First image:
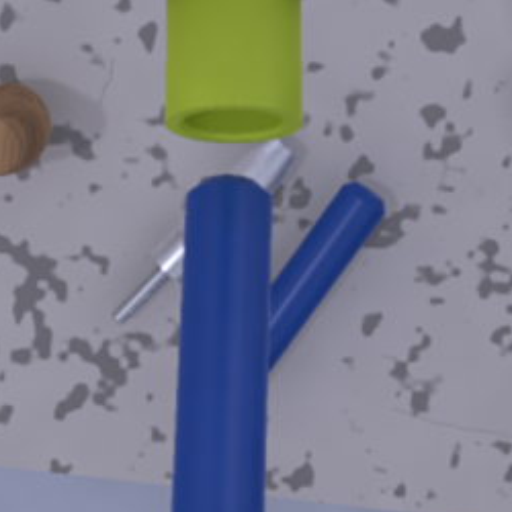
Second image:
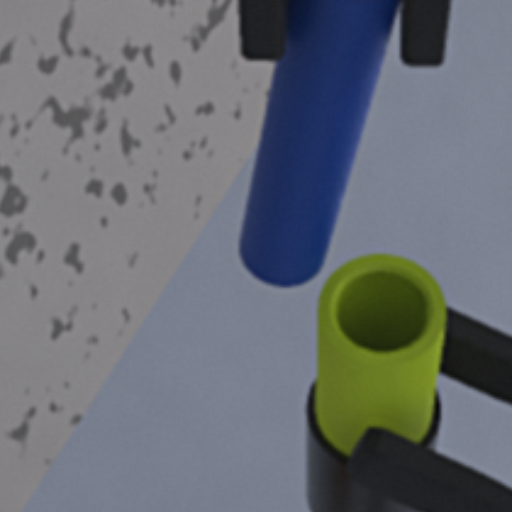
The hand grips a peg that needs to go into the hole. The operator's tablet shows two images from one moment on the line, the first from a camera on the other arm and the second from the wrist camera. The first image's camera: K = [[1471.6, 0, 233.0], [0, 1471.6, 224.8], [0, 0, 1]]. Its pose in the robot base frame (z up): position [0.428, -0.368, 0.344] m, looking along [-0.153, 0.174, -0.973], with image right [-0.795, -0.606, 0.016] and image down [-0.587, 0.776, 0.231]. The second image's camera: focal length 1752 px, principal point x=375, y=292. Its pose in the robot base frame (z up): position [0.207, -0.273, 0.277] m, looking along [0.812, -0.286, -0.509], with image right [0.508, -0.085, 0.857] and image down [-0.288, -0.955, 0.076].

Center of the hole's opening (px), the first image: x=233, y=125
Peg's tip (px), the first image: x=229, y=185
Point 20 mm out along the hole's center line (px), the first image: x=233, y=275
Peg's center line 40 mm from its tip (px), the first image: x=219, y=468
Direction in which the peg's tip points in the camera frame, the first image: [0.03, -0.94, 0.34]
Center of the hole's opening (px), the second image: x=382, y=308
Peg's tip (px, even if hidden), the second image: x=280, y=255
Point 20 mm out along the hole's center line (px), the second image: x=388, y=233
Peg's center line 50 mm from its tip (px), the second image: x=334, y=37
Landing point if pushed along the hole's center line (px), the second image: x=281, y=271
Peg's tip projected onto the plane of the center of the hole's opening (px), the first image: x=229, y=155
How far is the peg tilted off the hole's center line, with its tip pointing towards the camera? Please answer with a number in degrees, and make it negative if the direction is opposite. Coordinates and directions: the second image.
-1
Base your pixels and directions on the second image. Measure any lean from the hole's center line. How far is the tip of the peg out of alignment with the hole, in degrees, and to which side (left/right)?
8 degrees, left
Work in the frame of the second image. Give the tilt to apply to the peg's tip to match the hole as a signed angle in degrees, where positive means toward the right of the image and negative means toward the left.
+8°
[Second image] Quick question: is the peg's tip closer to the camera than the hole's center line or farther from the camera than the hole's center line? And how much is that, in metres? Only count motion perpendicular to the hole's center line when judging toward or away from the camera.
Farther, 0.0055 m
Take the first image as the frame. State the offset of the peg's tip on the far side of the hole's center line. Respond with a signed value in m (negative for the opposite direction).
0.0153
